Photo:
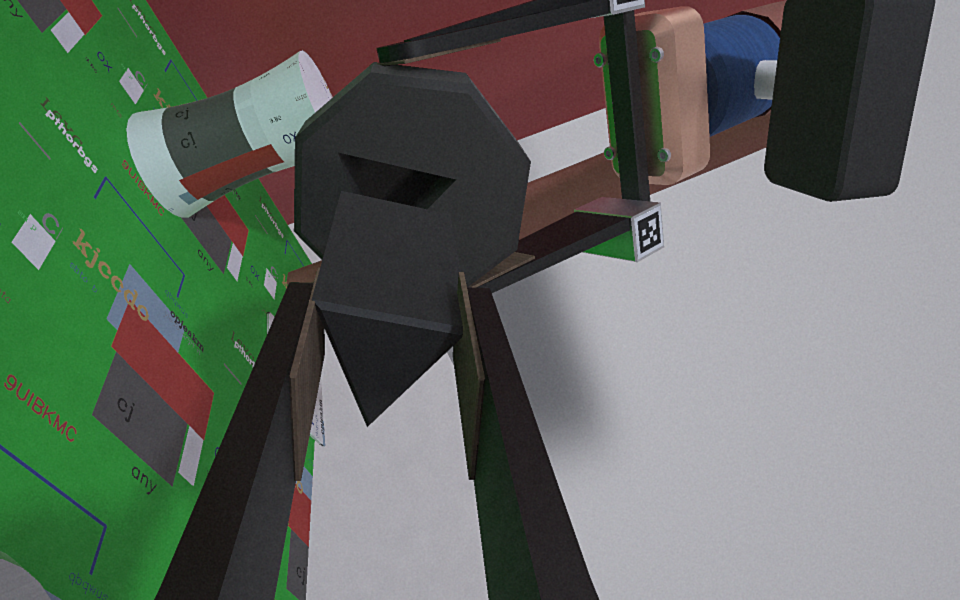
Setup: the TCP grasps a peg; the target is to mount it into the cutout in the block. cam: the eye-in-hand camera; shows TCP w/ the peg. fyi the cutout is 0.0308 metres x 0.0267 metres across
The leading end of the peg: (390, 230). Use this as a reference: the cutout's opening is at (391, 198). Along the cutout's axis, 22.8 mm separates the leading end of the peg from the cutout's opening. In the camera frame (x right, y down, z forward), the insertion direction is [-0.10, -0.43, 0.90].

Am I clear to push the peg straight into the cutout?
Yes. It's lined up and straight, so push it straight in.

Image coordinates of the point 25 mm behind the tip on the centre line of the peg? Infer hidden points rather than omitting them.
(388, 274)

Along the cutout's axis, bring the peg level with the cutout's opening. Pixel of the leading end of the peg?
(391, 200)

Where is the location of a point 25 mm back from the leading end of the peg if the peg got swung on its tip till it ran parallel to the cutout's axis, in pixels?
(388, 273)
